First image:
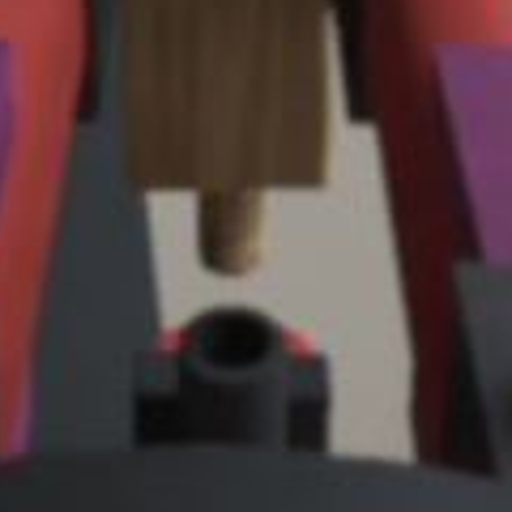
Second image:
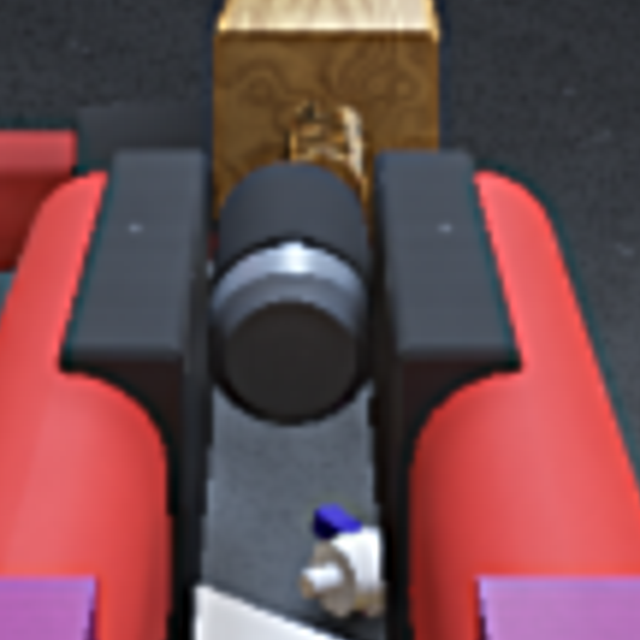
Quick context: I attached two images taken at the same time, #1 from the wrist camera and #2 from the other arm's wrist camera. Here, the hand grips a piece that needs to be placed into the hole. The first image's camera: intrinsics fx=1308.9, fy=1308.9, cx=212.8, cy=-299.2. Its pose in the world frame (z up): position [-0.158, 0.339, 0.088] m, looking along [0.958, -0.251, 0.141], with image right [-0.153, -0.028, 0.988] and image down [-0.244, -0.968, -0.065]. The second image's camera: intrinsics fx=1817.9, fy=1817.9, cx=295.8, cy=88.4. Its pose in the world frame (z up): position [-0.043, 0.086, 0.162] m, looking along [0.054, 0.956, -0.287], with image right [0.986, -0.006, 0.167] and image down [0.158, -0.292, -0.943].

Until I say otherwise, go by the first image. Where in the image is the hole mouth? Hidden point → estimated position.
(232, 340)
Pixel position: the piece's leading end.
(231, 257)
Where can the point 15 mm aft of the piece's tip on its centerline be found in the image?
(229, 138)
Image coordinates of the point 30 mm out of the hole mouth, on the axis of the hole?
(234, 105)
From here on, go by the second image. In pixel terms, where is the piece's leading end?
(321, 192)
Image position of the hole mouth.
(291, 229)
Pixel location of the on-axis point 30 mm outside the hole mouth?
(292, 112)
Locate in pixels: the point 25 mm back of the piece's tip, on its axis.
(327, 106)
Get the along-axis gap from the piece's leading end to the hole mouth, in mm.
9
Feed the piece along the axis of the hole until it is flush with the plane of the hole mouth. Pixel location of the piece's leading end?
(323, 231)
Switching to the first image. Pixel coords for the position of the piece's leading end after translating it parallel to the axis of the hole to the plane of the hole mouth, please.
(230, 323)
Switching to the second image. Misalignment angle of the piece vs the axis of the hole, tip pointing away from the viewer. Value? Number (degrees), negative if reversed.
-1
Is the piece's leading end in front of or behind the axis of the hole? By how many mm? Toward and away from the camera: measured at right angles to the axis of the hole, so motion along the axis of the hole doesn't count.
0 mm
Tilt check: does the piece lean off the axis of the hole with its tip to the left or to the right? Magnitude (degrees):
2° left
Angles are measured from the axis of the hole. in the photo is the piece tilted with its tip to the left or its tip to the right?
left
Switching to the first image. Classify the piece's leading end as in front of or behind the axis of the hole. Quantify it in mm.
3 mm behind
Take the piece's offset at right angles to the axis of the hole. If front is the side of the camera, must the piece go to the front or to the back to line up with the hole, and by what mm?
To the front, 3 mm.
